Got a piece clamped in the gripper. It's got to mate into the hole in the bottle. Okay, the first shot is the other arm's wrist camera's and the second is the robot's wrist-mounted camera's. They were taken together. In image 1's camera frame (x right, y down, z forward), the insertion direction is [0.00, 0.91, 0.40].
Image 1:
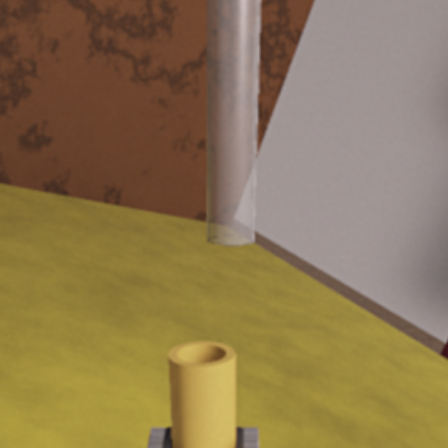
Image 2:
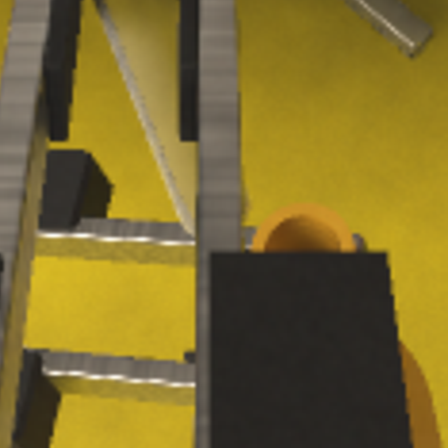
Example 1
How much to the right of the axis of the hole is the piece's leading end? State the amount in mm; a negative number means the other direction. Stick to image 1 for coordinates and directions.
6
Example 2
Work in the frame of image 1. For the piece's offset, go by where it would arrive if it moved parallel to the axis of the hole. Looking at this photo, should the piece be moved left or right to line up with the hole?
It should be moved left.
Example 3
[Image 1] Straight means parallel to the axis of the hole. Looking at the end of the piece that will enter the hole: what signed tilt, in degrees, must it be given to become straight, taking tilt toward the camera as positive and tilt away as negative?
-2°
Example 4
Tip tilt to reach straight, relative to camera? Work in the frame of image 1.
2° away from the camera.
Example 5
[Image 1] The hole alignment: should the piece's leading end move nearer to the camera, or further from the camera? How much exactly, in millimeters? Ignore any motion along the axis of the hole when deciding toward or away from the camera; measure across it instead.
7 mm further
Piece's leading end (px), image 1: (230, 240)
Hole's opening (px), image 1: (201, 353)
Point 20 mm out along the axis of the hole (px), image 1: (199, 266)
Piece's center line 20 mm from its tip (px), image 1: (231, 135)
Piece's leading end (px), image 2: (214, 205)
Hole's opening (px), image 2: (302, 252)
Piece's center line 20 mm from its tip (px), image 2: (189, 135)
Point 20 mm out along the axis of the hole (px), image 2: (282, 188)
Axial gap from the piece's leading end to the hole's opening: 27 mm
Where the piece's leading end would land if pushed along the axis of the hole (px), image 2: (247, 291)
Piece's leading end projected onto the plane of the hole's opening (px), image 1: (230, 365)
